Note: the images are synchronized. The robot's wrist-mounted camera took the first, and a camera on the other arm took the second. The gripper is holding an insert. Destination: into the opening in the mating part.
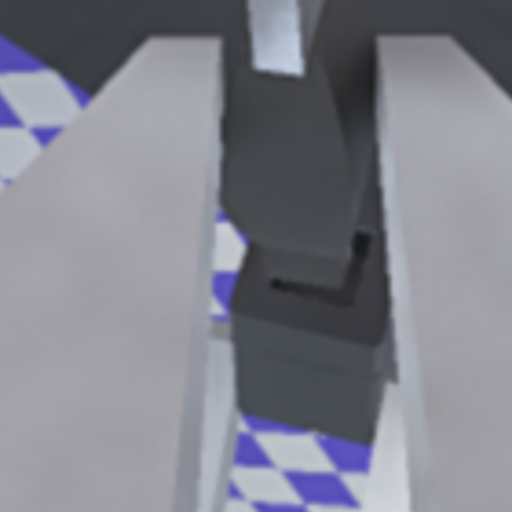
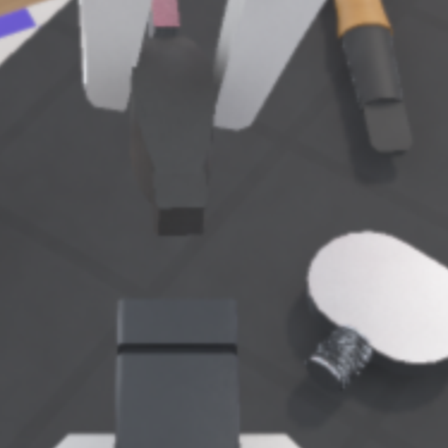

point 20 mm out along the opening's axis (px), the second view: (177, 192)
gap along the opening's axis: 11.8 mm
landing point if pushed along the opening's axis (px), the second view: (181, 304)
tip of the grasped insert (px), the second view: (180, 221)
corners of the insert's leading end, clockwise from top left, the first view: (286, 222), (351, 232), (337, 288), (271, 277)
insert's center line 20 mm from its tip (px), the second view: (170, 106)
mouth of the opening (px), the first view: (322, 259)
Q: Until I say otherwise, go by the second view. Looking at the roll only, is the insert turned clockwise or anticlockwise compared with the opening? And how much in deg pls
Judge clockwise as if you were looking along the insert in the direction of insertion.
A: 2 degrees anticlockwise
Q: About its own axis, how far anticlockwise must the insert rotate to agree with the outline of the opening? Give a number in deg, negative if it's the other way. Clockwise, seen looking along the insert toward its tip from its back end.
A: -2
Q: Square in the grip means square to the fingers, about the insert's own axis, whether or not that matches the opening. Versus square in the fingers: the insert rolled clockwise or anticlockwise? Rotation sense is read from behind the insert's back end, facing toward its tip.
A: clockwise
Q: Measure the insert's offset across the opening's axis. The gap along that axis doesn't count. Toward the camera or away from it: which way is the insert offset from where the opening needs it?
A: Toward
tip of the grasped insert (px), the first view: (311, 254)
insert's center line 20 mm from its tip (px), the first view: (300, 103)
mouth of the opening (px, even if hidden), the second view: (177, 325)
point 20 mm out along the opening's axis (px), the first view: (323, 146)
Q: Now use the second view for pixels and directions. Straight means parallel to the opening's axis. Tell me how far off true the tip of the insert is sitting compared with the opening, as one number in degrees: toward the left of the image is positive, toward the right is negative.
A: -4°
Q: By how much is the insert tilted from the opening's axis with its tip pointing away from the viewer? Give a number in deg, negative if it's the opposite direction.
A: -7
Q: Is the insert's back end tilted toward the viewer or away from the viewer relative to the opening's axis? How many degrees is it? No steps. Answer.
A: 7 degrees away
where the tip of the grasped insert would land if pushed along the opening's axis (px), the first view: (312, 316)
